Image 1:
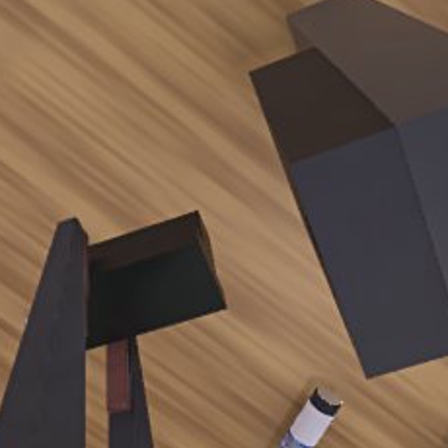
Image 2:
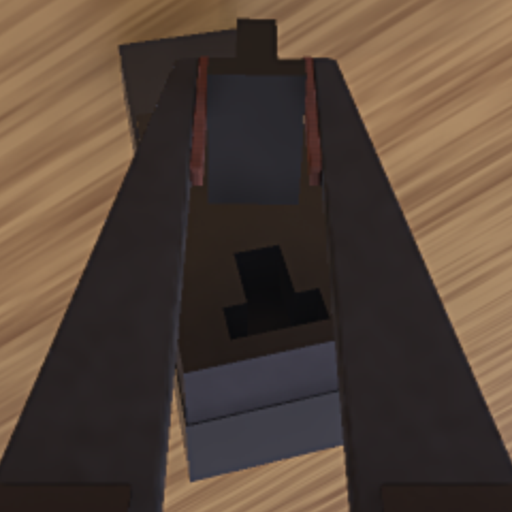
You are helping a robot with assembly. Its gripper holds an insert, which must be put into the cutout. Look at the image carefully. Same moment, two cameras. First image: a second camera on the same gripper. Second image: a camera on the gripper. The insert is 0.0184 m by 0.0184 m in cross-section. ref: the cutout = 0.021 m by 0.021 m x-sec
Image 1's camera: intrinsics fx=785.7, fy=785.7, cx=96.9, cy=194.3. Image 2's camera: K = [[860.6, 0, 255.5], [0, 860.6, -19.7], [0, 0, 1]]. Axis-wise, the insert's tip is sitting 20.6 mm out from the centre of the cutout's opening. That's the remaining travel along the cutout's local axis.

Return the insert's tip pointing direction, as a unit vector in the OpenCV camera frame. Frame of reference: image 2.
[-0.02, 0.85, 0.53]

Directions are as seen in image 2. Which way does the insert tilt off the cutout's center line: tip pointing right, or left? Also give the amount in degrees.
left, 1°

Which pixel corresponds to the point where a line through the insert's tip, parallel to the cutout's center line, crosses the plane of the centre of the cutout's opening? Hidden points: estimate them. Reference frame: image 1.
(304, 216)

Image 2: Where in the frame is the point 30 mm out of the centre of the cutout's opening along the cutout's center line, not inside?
(269, 186)

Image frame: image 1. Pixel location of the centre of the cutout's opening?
(315, 243)

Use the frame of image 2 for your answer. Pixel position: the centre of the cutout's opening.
(268, 287)

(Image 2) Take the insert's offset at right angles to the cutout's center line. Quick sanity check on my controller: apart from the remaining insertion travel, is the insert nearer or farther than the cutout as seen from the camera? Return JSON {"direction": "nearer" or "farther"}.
{"direction": "farther"}

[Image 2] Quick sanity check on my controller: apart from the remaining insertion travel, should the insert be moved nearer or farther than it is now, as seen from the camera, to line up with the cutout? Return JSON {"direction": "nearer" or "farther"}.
{"direction": "nearer"}

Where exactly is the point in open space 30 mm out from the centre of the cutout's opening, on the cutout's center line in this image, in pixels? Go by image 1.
(166, 293)

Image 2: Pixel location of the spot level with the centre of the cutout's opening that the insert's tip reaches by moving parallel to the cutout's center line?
(253, 237)

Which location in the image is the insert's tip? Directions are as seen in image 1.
(208, 248)

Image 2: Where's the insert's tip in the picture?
(253, 171)

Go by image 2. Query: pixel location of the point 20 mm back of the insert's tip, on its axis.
(255, 99)

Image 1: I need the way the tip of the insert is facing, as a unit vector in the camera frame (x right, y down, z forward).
[0.92, -0.32, -0.22]

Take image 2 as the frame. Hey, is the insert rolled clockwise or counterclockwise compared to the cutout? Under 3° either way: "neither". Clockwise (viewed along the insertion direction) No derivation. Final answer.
clockwise

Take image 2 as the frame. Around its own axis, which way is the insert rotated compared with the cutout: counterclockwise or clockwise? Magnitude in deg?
clockwise, 14°
